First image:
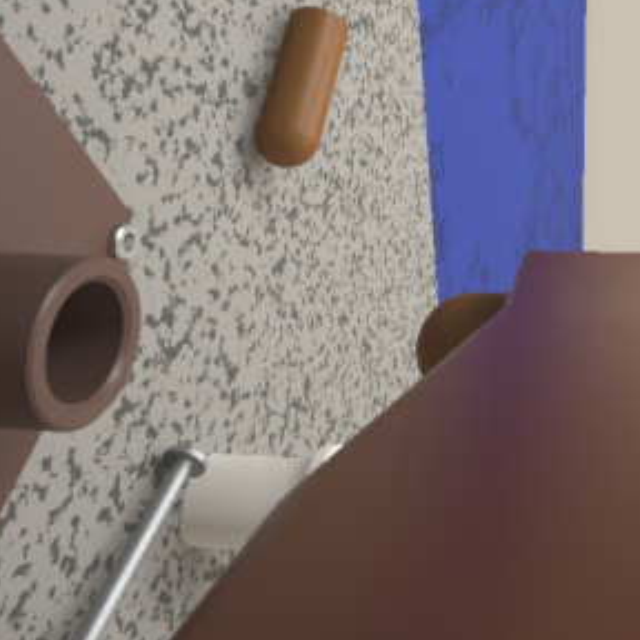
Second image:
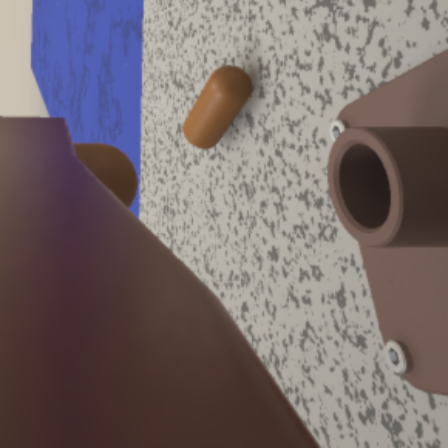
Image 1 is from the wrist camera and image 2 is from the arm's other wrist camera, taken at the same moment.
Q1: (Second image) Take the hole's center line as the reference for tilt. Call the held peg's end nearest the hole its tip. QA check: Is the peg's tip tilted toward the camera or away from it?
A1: The tip is tilted 2° toward the camera.
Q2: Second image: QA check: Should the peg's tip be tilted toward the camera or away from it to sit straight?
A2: The tip should be tilted 2° away from the camera.
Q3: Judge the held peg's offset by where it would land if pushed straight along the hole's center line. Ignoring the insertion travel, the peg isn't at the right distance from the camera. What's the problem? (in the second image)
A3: It's too far from the camera.
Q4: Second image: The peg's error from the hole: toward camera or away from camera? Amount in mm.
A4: Away from camera, 2.3 mm.
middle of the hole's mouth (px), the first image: [91, 342]
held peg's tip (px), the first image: [418, 347]
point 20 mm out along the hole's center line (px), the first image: [256, 350]
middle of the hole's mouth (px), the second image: [359, 185]
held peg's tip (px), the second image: [136, 180]
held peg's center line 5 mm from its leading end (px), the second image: [107, 181]
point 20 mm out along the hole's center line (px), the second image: [247, 186]
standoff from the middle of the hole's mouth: 38.7 mm
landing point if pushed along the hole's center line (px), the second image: [351, 179]
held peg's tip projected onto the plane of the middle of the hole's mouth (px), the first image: [105, 332]
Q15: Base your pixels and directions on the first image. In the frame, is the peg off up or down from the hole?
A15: up
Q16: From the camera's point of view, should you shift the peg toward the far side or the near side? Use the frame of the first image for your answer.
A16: The near side
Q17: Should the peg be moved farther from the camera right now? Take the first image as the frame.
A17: No
